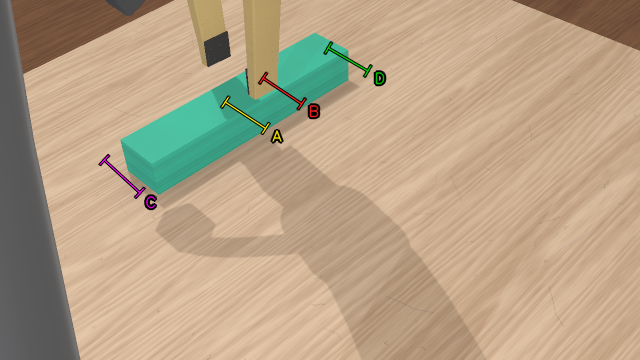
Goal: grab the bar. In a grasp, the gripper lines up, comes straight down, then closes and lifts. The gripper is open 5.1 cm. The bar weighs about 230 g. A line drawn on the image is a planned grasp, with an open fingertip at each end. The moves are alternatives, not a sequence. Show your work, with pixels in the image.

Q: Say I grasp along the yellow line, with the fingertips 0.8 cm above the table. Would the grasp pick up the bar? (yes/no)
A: Open fingertips: [225, 102] and [265, 128]
Way in: clear.
The fingers overlap it by 2.3 cm from their tips.
Width at the pads: 3.9 cm
Once gripped, the pads press on it head-on.
Weight: about 230 g
Center of mass: [242, 107], 0.1 cm horizontally from the middle of where it's gripped
The pads can hold that.
Answer: yes

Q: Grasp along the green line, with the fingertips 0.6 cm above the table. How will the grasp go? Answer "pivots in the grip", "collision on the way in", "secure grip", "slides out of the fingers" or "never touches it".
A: Open fingertips: [328, 48] and [367, 70]
Way in: clear.
Between the pads: nothing. They close 0.4 cm to the side of it.
Answer: never touches it
